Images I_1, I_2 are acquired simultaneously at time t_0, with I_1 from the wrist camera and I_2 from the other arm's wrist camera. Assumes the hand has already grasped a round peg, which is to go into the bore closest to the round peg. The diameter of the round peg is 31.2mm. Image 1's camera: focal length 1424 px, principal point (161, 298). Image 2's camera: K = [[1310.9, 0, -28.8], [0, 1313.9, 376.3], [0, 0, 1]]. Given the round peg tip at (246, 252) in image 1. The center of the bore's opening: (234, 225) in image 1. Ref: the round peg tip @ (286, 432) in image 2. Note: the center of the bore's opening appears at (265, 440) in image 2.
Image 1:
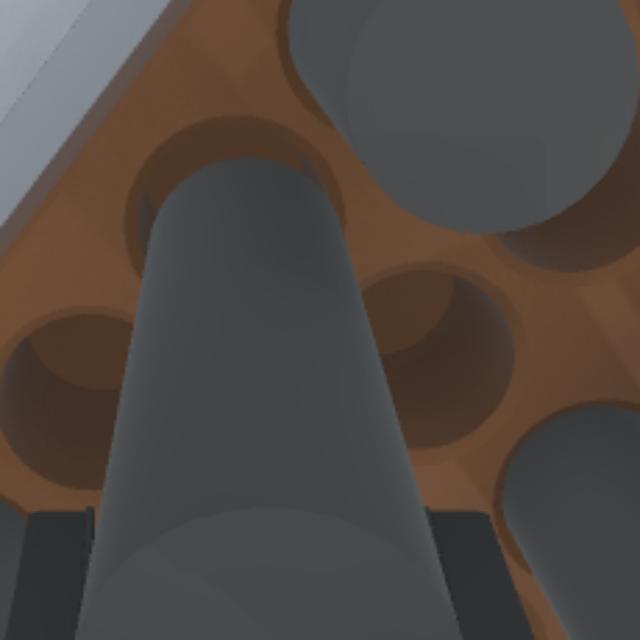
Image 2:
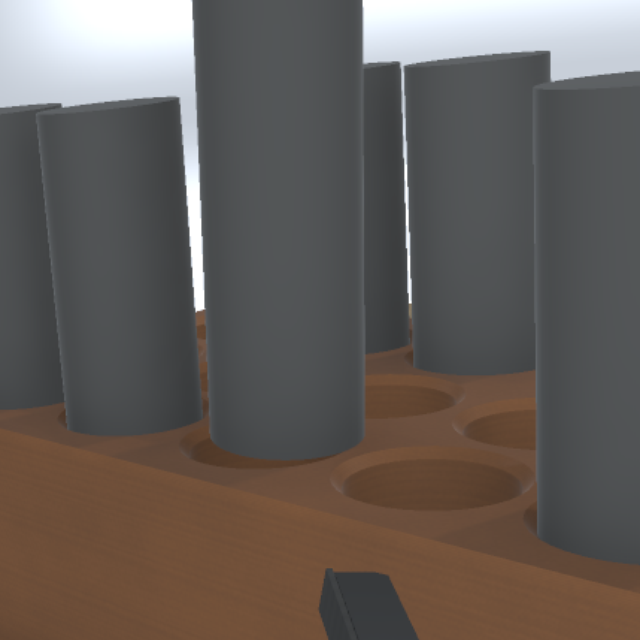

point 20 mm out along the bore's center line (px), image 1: (241, 256)
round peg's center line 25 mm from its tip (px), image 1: (248, 301)
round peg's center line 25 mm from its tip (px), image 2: (283, 315)
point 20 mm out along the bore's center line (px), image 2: (259, 346)
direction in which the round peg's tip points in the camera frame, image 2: [0.09, 0.95, 0.29]
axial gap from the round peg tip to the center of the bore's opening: 1.0 mm
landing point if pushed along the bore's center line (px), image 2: (286, 437)
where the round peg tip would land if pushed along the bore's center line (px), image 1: (246, 251)

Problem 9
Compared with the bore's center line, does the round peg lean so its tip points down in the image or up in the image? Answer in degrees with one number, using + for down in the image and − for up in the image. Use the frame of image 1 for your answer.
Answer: -2

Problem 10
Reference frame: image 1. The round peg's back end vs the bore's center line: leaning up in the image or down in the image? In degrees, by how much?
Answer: down, 2°

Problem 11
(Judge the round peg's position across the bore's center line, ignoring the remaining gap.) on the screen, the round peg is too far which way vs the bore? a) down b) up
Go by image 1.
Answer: a

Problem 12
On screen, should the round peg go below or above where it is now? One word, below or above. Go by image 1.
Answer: above

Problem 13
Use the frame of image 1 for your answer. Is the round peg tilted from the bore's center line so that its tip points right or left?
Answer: right

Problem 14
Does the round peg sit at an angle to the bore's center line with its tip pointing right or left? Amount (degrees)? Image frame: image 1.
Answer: right, 2°

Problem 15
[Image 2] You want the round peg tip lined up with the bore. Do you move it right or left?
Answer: left

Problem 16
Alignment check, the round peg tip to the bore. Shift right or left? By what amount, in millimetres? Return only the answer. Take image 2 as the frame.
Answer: left, 4.4 mm

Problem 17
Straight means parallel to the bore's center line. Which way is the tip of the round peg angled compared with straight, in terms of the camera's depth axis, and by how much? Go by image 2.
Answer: Away from the camera, 3°

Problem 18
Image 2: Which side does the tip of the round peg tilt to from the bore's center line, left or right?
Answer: left

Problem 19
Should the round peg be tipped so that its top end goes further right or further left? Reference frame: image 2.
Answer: left
